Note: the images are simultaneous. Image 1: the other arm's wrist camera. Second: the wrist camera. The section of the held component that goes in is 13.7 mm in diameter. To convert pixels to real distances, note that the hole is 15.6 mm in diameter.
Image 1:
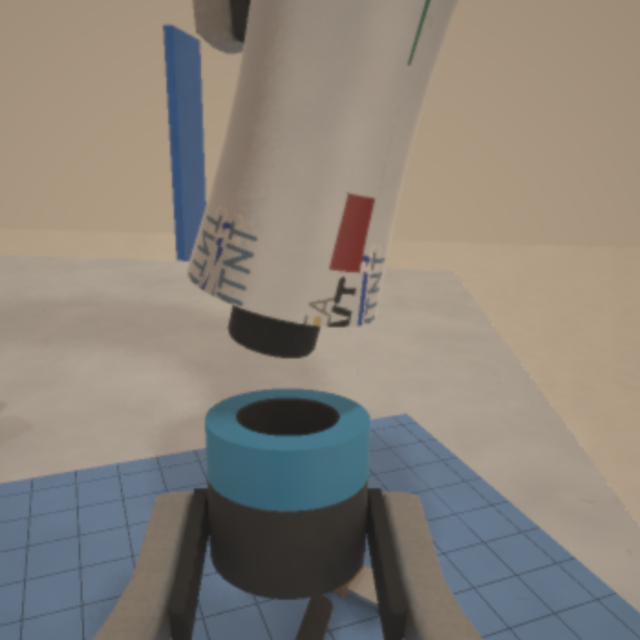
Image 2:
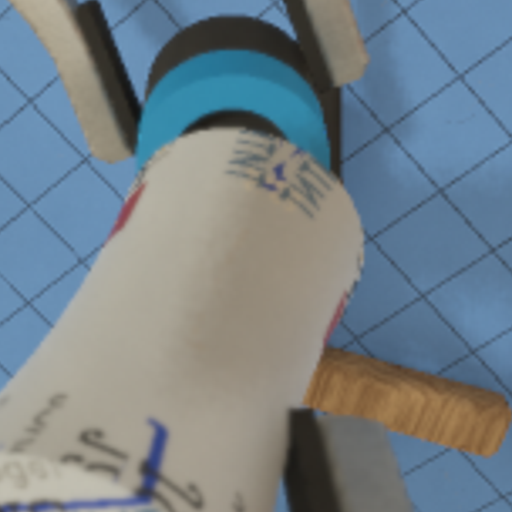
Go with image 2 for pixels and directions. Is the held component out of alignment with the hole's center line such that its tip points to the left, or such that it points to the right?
right
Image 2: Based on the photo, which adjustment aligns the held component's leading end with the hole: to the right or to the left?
left
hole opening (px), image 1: (287, 415)
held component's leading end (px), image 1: (270, 340)
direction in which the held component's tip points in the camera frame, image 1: [-0.23, 0.91, 0.35]
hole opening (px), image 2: (231, 163)
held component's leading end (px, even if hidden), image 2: (255, 206)
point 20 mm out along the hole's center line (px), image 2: (233, 240)
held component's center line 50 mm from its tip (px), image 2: (124, 476)
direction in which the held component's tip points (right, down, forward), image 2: [0.36, -0.43, 0.82]
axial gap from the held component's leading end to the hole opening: 11.9 mm
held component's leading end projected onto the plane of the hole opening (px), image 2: (252, 163)
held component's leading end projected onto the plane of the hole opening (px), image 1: (271, 413)
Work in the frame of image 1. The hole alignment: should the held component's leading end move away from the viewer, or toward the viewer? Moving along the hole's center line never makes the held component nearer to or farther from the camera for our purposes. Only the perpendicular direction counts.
toward
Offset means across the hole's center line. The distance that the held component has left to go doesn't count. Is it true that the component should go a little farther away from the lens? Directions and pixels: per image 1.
No
